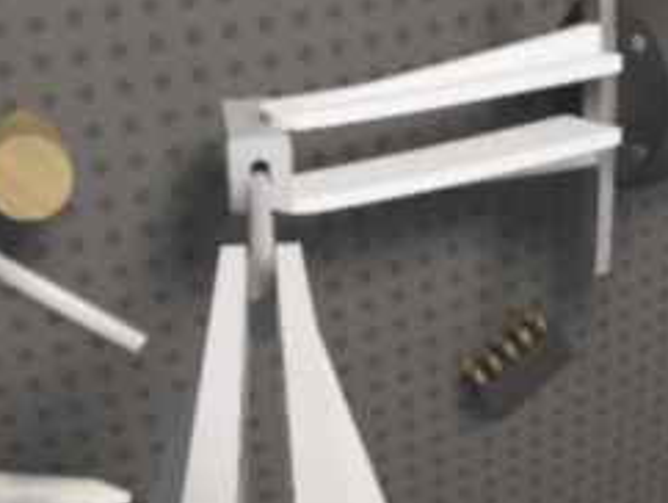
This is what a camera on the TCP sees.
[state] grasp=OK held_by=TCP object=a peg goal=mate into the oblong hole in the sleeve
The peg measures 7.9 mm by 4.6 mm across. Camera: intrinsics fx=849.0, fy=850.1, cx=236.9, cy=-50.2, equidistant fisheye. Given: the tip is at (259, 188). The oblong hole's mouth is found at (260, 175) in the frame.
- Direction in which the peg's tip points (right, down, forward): [0.02, 0.00, 1.00]
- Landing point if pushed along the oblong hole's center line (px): (259, 187)
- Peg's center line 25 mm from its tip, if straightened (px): (268, 223)
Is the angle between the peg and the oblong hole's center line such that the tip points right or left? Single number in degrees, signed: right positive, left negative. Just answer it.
4
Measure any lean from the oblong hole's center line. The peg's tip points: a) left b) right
b
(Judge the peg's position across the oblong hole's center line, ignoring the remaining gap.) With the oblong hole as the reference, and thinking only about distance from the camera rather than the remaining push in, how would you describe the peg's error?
Further from the camera than the target
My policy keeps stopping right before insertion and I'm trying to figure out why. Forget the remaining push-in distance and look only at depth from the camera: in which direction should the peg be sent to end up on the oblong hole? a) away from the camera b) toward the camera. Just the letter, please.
b
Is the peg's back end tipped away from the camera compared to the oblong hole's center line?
No
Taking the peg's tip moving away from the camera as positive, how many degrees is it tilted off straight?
3°
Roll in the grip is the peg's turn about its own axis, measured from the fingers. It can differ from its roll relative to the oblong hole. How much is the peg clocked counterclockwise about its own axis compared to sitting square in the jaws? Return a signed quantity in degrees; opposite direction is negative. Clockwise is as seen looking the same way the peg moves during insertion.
0
